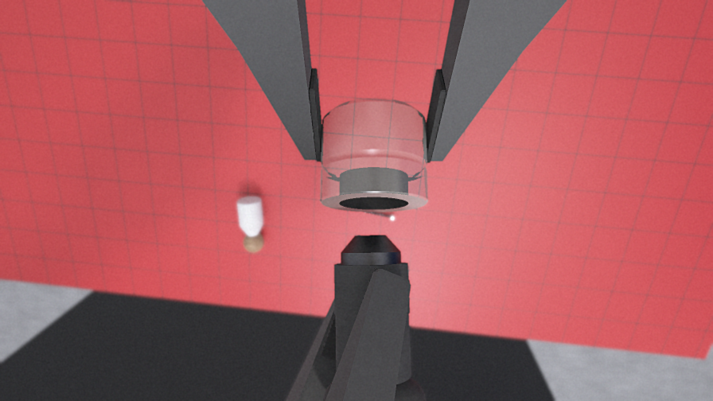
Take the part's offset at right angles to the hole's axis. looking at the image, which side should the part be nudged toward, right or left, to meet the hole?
right
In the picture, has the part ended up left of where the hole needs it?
Yes
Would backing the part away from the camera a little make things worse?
Yes
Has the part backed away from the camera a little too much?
Yes
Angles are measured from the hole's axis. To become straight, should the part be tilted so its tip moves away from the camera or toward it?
It should be tilted so its tip moves away from the camera.
